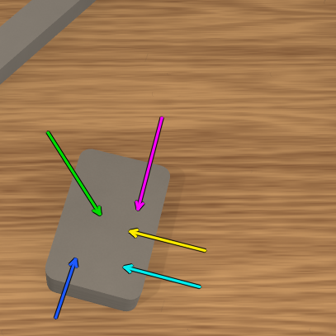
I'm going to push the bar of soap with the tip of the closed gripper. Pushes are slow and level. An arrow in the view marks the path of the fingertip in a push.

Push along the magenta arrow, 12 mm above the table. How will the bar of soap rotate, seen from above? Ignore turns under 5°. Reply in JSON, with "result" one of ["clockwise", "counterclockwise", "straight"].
{"result": "clockwise"}
